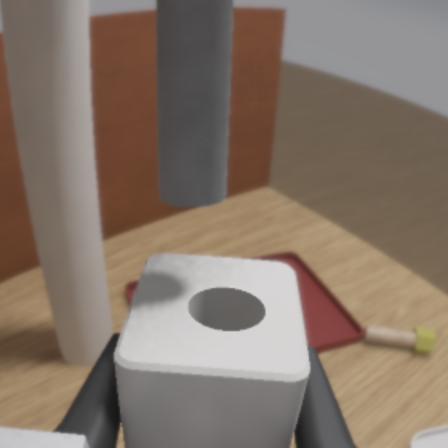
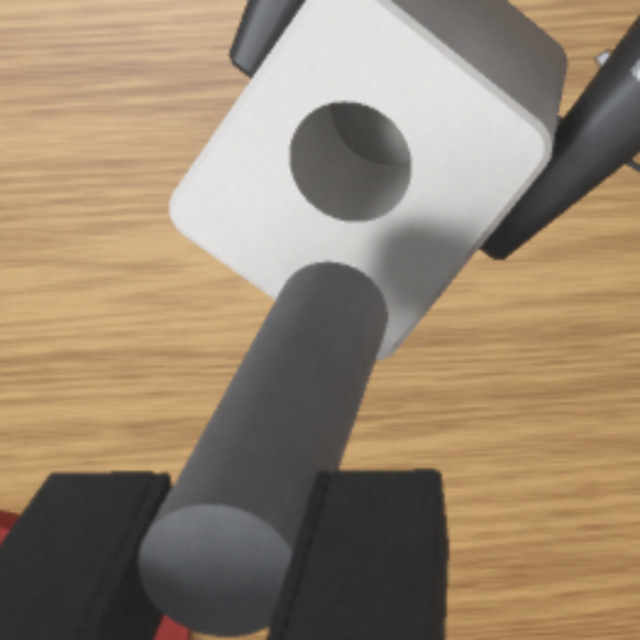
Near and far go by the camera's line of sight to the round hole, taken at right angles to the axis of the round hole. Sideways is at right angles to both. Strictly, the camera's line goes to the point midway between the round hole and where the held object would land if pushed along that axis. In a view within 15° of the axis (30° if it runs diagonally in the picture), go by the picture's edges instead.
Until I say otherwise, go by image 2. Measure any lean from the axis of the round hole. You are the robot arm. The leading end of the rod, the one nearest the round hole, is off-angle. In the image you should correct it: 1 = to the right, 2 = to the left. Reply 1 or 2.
1

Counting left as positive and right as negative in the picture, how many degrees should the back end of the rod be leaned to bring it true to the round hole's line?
2°

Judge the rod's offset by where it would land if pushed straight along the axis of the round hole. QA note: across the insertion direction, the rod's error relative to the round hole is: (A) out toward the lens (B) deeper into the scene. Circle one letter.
B

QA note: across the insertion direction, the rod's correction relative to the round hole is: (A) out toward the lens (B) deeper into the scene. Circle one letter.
A

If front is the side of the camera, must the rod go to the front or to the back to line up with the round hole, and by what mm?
To the front, 10.5 mm.

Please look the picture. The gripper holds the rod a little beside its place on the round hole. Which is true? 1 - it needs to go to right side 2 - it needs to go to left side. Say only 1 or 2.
2
